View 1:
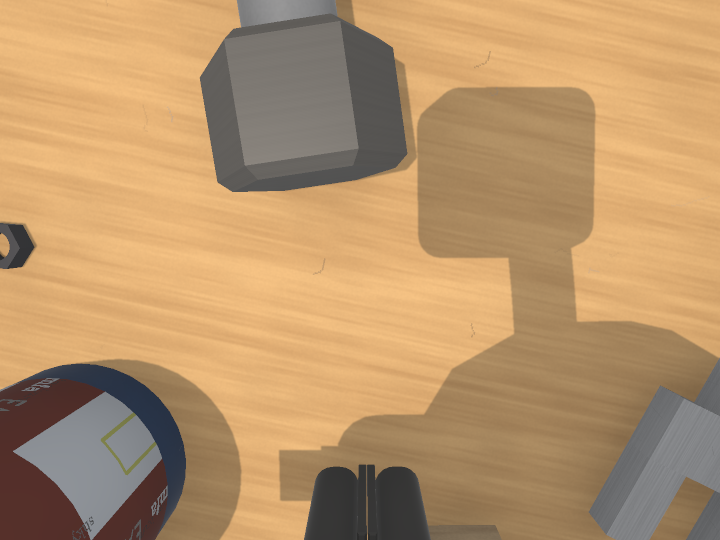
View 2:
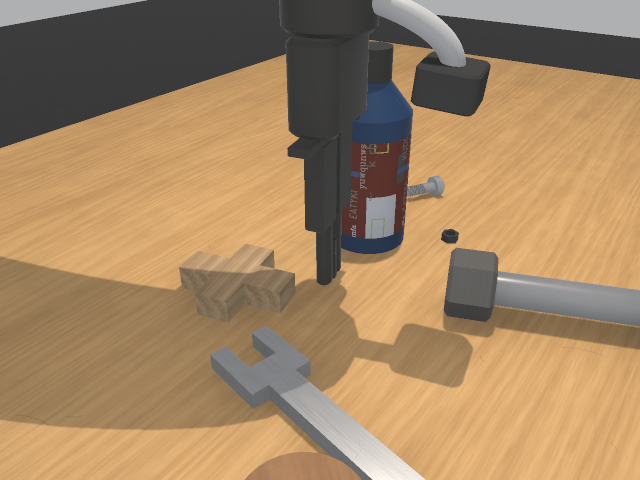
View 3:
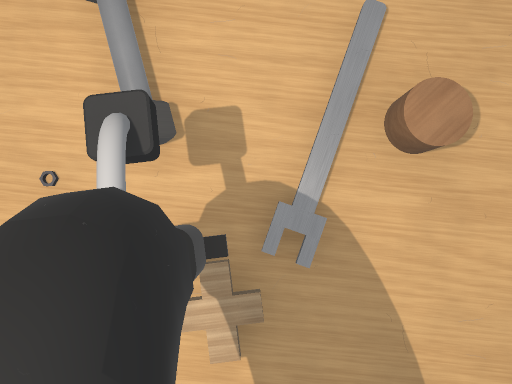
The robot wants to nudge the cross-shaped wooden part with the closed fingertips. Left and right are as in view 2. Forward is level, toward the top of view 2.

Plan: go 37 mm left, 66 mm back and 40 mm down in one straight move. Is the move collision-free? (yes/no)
no
